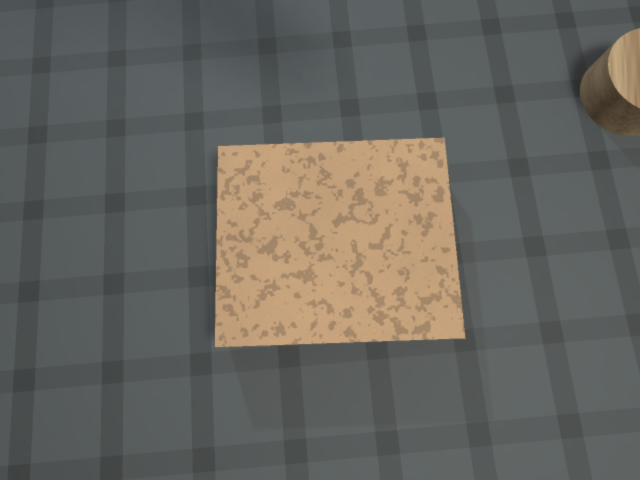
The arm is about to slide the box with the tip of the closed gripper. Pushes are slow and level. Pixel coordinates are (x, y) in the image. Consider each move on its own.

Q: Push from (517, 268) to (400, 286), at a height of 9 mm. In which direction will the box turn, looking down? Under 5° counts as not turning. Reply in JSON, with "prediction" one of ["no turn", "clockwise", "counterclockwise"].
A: {"prediction": "clockwise"}

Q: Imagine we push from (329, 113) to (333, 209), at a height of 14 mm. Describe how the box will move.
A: It slides along with almost no turn.

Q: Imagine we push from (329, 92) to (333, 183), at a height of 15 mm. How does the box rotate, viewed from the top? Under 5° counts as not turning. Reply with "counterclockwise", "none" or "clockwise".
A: none

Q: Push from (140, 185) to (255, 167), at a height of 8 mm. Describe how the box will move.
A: It slides, and turns clockwise by about 15° (seen from above).
